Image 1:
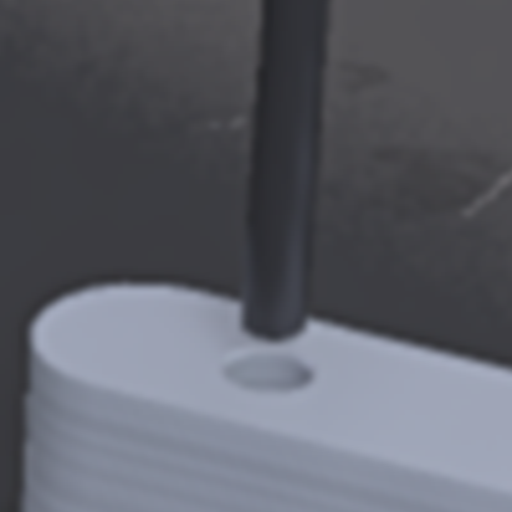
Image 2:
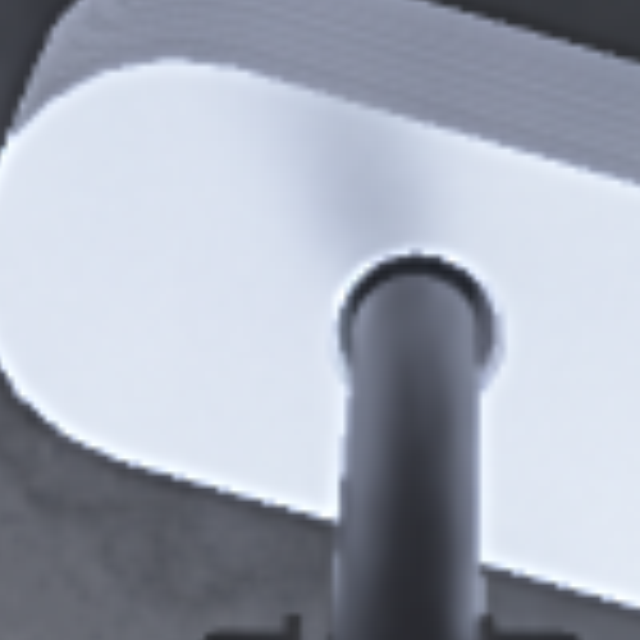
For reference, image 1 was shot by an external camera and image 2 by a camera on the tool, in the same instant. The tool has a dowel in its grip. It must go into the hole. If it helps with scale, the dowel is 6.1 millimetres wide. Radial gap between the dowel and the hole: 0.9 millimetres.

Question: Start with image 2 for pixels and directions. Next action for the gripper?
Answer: Shift the dowel 1.2 mm to the far side. Then push it straight in.
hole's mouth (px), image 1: x=268, y=368
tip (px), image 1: x=272, y=329
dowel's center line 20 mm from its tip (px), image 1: x=287, y=130
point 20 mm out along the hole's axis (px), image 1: x=283, y=171
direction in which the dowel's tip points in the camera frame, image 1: [0.01, 0.84, 0.55]
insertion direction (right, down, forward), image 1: [0.01, 0.84, 0.55]
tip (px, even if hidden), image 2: x=415, y=332
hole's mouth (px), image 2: x=416, y=333
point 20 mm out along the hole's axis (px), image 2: x=412, y=474
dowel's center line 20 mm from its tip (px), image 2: x=410, y=475
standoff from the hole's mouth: 3.4 mm
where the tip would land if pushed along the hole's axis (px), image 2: x=415, y=310
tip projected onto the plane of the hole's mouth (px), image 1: x=270, y=362
